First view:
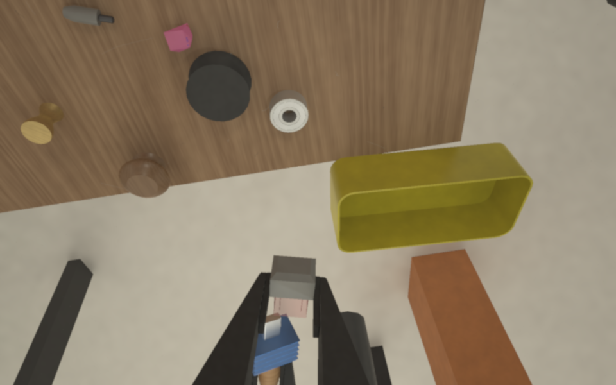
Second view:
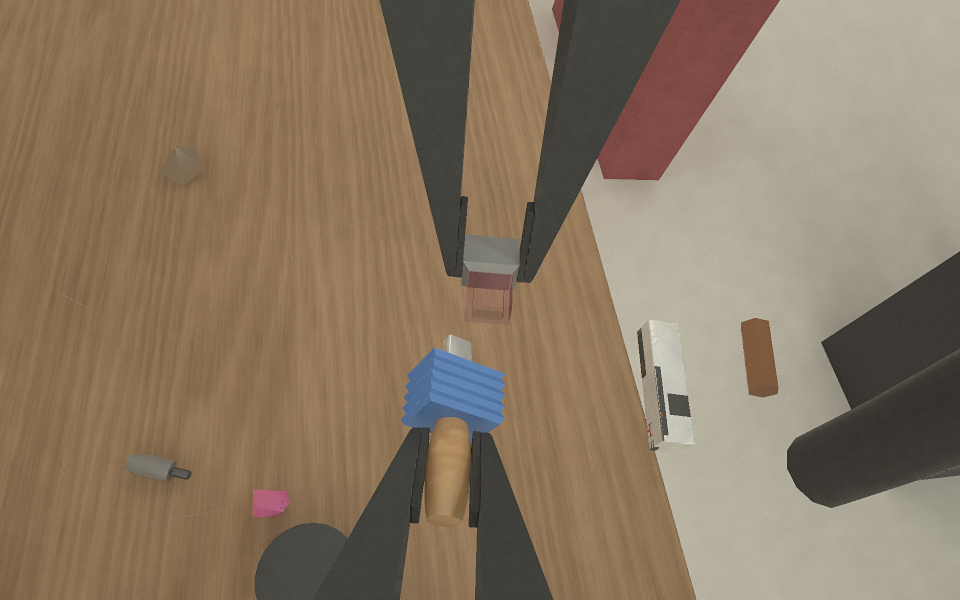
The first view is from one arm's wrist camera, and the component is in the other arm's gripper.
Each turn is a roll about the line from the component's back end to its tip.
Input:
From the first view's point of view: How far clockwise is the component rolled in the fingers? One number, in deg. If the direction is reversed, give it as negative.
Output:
-27
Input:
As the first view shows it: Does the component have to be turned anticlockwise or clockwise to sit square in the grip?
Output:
Clockwise
